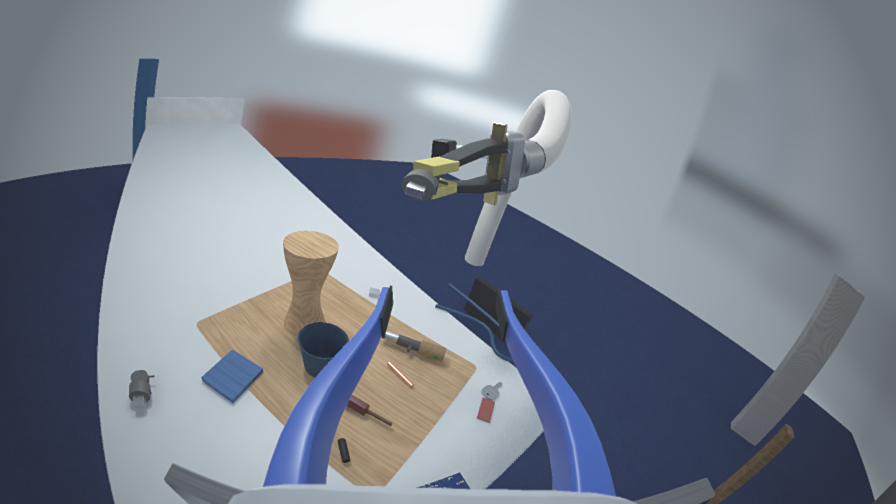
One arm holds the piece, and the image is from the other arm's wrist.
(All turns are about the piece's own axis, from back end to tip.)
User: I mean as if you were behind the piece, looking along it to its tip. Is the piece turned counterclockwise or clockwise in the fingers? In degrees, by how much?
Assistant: Counterclockwise, 12°
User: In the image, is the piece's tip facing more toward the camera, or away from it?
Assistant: Toward
